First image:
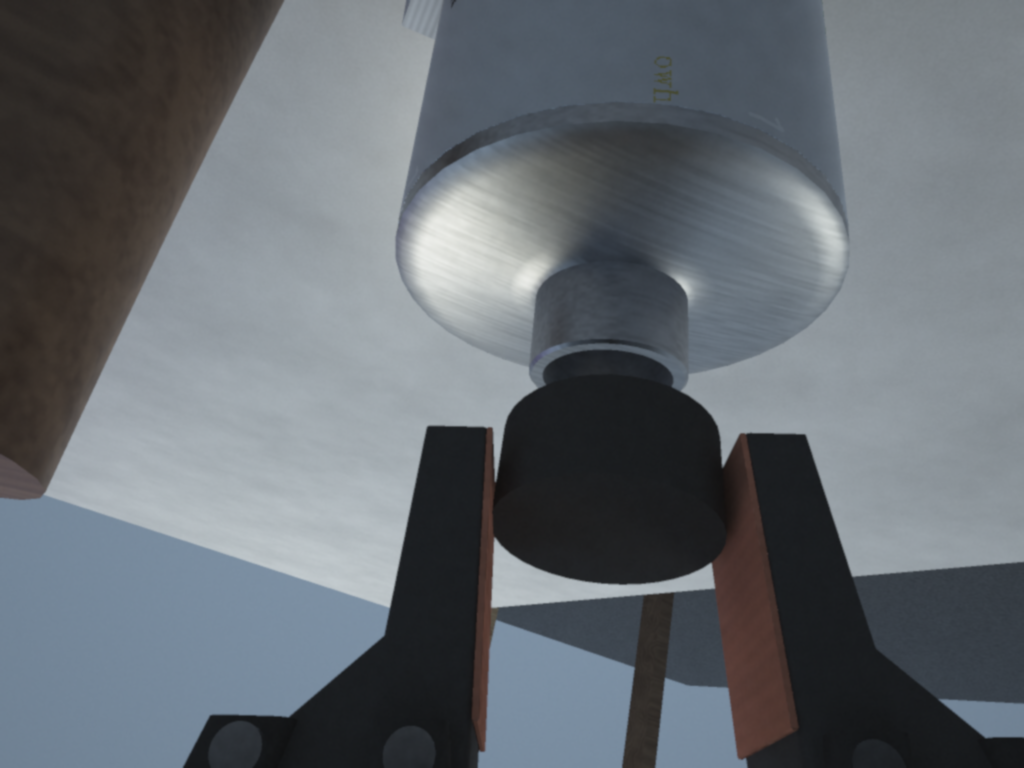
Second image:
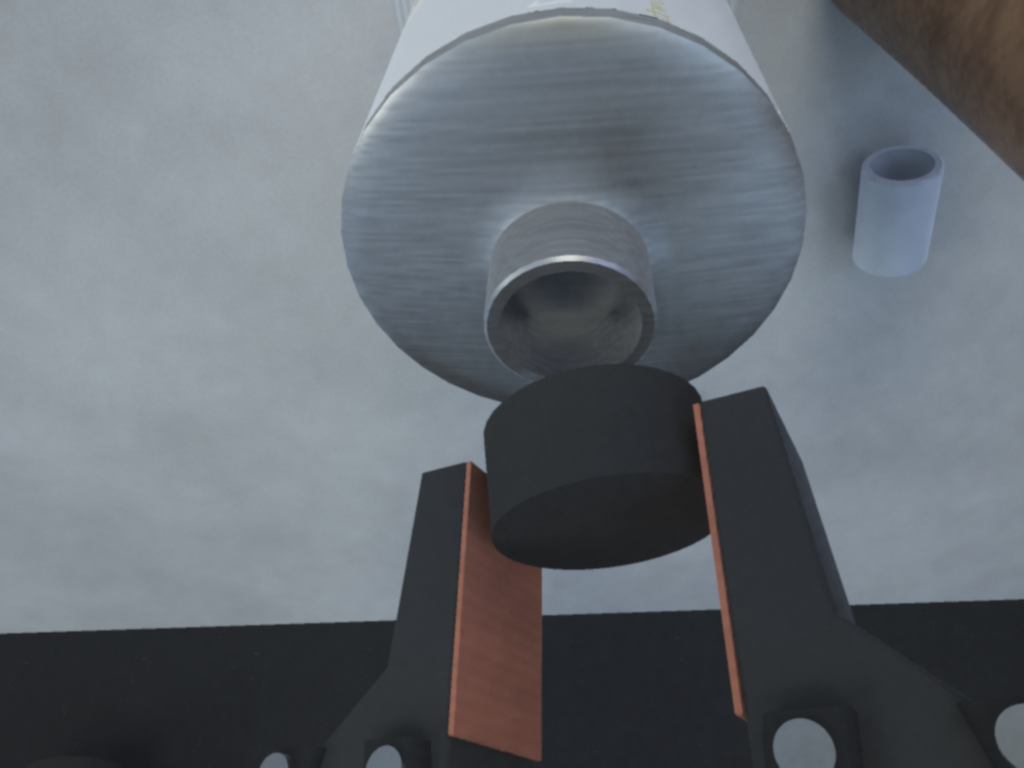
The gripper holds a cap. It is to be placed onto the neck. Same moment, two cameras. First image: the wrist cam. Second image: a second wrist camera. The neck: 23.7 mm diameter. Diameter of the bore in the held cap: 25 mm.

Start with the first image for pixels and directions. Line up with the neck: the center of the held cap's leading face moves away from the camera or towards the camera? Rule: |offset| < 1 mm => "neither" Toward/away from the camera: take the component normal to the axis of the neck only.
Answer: away
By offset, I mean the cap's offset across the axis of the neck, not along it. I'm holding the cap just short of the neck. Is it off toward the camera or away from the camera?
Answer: It's off toward the camera.
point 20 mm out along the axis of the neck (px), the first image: [600, 510]
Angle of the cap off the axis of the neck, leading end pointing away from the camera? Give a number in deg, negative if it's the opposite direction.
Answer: 13
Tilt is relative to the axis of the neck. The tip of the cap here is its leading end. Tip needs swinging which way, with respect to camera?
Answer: Toward the camera.
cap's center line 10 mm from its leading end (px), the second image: [604, 496]
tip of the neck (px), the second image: [570, 329]
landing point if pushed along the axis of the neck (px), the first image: [613, 359]
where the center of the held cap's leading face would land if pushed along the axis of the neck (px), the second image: [589, 362]
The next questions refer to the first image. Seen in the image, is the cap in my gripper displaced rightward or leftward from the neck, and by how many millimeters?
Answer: Rightward, 0.8 mm
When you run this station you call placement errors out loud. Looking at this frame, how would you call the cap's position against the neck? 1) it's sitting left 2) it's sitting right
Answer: 2
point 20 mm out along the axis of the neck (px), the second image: [572, 441]
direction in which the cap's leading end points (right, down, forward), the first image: [0.12, -0.78, 0.62]
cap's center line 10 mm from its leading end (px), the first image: [606, 506]
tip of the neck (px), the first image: [607, 380]
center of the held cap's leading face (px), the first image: [609, 440]
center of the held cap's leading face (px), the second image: [592, 426]
